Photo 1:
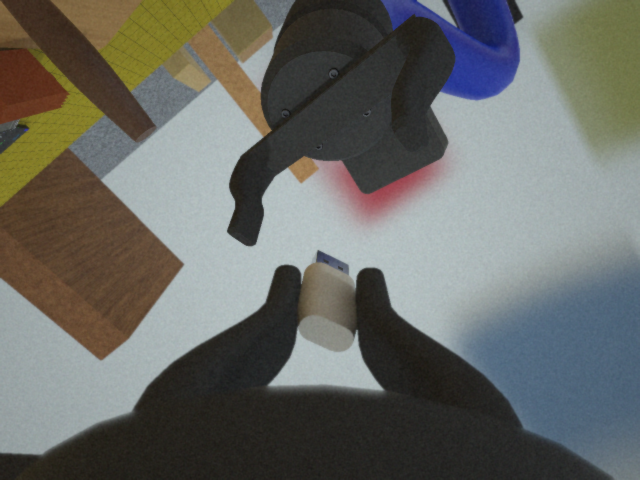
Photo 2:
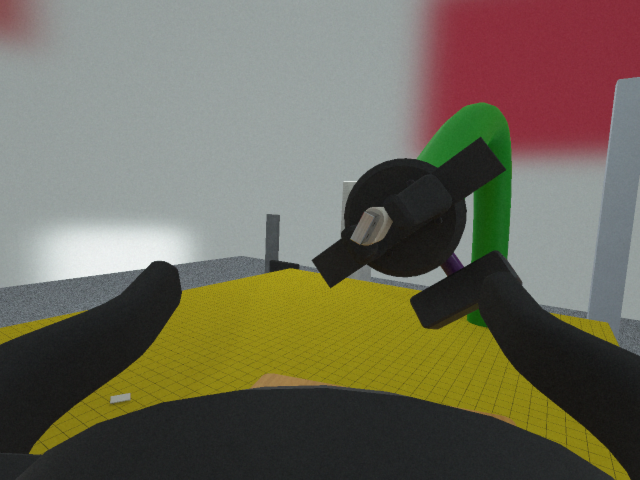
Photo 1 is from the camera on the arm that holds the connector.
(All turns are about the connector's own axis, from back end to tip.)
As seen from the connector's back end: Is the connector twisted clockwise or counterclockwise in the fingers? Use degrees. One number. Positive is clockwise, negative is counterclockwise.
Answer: 27

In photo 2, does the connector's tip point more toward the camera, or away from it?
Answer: Toward

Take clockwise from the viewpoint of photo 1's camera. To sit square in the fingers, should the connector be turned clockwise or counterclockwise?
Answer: Counterclockwise
